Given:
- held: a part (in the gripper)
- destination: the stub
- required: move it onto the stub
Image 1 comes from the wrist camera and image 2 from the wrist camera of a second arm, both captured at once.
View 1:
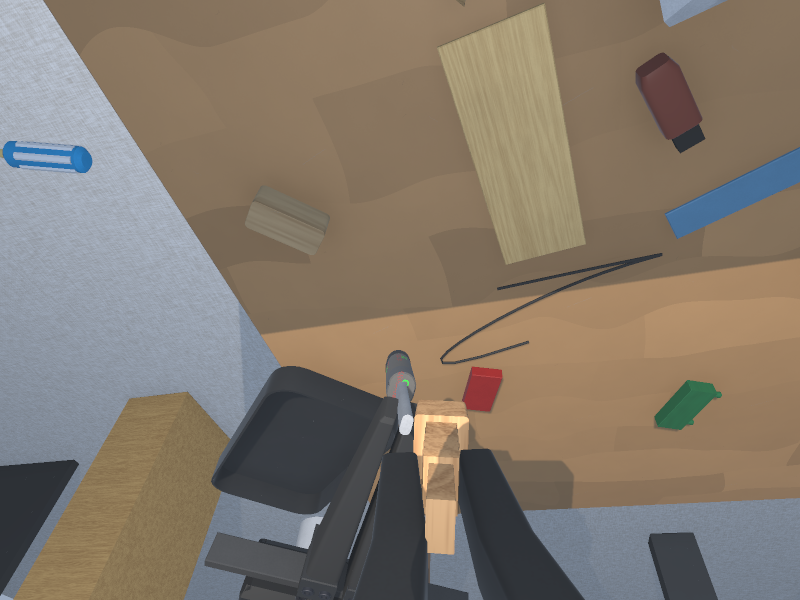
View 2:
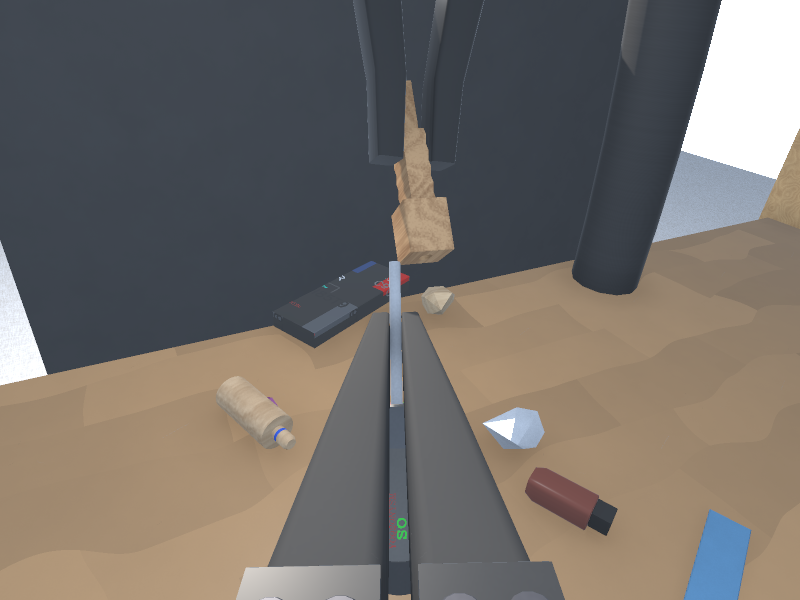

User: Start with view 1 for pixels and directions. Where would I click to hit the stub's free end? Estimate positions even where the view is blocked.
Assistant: (406, 424)

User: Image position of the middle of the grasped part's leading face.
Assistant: (440, 428)

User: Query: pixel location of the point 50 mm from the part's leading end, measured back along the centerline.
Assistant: (440, 499)

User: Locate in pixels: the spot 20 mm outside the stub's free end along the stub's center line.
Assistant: (409, 448)

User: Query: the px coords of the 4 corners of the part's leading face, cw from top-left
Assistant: (417, 399), (465, 401), (464, 458), (416, 456)

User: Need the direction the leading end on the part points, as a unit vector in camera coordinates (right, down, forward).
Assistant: [0.09, -0.04, 1.00]

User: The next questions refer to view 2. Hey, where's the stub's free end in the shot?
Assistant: (394, 263)

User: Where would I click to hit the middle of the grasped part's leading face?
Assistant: (425, 257)

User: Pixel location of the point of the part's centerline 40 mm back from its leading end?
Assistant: (408, 145)

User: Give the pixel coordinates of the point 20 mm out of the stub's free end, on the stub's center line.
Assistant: (393, 205)

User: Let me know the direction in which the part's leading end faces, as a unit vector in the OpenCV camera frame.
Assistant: [0.14, 0.98, -0.14]

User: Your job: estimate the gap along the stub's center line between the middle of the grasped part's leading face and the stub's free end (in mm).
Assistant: 2.3 mm

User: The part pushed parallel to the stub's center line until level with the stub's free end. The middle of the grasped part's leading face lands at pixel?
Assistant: (425, 264)

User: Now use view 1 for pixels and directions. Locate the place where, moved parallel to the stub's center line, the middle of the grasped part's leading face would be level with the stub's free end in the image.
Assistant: (439, 426)

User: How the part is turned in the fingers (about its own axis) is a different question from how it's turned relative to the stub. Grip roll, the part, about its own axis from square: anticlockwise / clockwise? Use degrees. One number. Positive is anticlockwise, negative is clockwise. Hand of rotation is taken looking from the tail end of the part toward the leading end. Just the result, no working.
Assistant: -4

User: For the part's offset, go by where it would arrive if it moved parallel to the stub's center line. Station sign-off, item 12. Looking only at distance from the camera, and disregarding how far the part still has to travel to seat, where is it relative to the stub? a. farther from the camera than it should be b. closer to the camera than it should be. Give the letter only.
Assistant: a

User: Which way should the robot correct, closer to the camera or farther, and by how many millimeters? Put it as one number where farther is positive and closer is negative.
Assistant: -3.2 mm

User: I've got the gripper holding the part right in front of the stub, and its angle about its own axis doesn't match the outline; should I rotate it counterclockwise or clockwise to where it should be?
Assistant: Rotate it 14° clockwise.

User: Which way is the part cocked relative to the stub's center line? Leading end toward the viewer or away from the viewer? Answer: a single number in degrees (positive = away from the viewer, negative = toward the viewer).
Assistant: 3

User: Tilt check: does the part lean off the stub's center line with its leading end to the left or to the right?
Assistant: right

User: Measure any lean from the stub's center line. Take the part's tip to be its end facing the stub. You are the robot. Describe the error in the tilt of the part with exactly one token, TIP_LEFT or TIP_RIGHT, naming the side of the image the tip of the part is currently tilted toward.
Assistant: TIP_RIGHT

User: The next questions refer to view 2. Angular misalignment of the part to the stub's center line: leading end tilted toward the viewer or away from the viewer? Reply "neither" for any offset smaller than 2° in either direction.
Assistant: neither
